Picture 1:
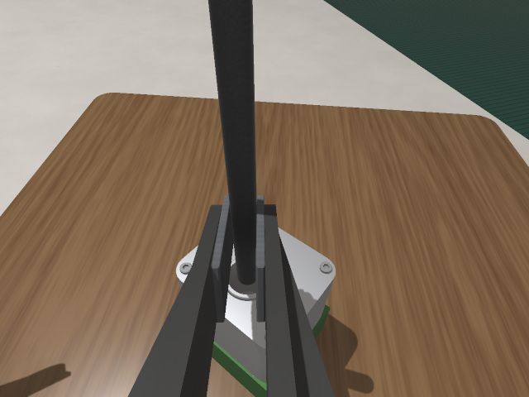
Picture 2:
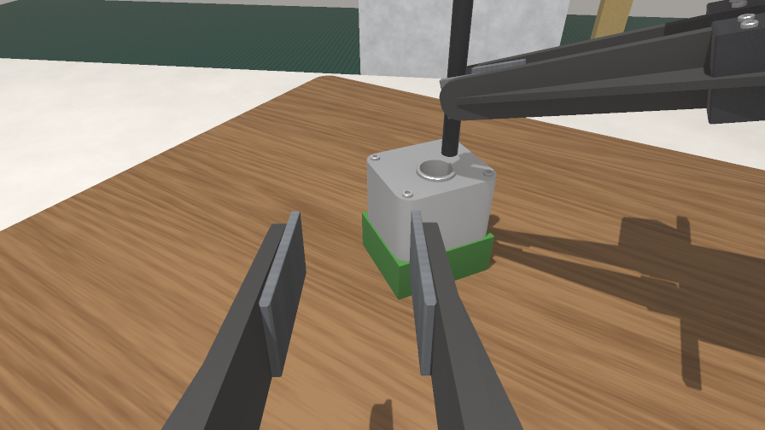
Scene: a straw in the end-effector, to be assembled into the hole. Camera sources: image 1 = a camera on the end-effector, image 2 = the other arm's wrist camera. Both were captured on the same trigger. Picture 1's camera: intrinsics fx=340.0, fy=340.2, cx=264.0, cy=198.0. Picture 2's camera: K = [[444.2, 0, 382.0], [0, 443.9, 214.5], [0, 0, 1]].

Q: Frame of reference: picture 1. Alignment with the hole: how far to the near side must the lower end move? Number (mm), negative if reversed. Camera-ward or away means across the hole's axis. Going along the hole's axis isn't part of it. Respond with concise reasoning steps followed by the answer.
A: Picture 1: lower end at (247, 275), hole at (247, 275)
Picture 2: lower end at (449, 152), hole at (436, 168)
Let g be the gap along the axis, d the offset away from picture 1's camera, and s the offset to the right in picture 1
s ≈ 0.0 mm
In picture 1 it looks 0.2 mm out along the axis: 0.52 g + 0.85 d = 0.2
In picture 2 it looks 8.4 mm out along the axis: 0.86 g + 0.15 d + 0.48 s = 8.4
Solving: g = 10.9 mm, d = -6.4 mm
So: -6.4

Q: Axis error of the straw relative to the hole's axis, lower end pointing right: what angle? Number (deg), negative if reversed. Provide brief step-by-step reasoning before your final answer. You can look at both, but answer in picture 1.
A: Lower end at (247, 275)
50 mm back along its center line: (242, 184)
If it were straight, that would be at (247, 185)
The difference has a component of 5.3 px left
At about 3.39 px/mm, that's 5.3 / 3.39 = 1.6 mm
Its upper end leans asin(1.6 / 50) = 2° that way, so its lower end points right
So: 2

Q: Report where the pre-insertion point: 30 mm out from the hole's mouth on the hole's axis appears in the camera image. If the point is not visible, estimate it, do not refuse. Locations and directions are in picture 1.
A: (247, 233)

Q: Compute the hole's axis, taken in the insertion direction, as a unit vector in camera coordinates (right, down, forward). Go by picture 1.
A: [-0.03, 0.70, 0.72]

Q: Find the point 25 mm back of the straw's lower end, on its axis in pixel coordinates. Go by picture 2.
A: (453, 107)

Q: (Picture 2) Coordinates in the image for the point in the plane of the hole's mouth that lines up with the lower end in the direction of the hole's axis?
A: (447, 170)

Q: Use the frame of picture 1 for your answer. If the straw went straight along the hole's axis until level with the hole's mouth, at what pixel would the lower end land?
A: (247, 289)
